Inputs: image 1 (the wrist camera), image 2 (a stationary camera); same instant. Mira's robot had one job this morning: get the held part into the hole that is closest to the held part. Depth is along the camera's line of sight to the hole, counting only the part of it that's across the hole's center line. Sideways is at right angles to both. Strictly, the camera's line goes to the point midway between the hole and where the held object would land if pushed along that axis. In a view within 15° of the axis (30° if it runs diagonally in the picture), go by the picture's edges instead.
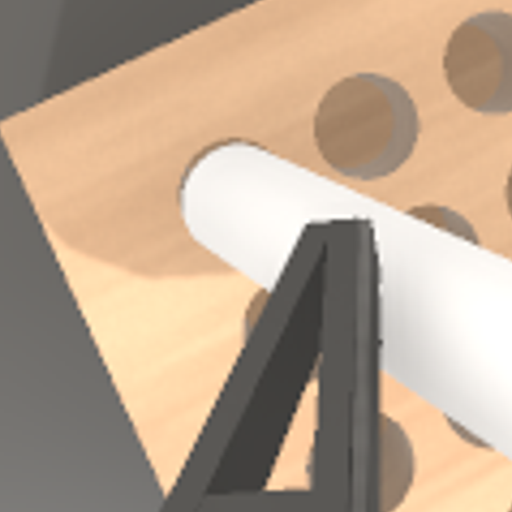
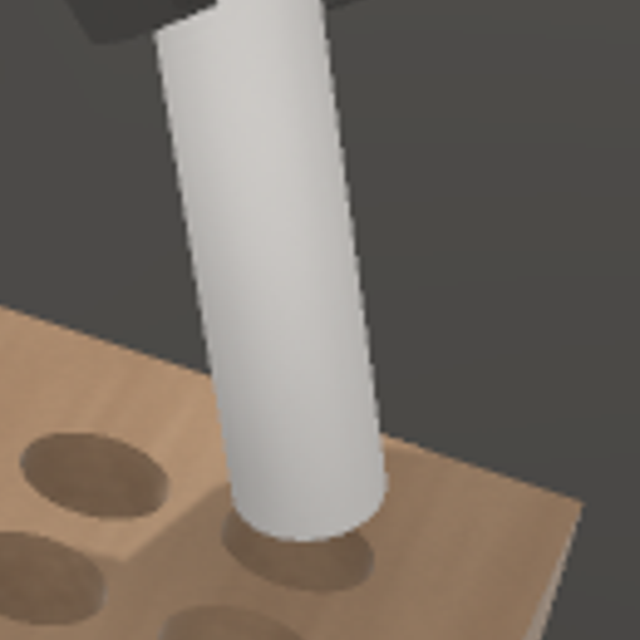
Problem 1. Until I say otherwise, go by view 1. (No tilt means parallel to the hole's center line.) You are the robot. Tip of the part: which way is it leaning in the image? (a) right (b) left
b
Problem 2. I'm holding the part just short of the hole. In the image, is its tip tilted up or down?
Up
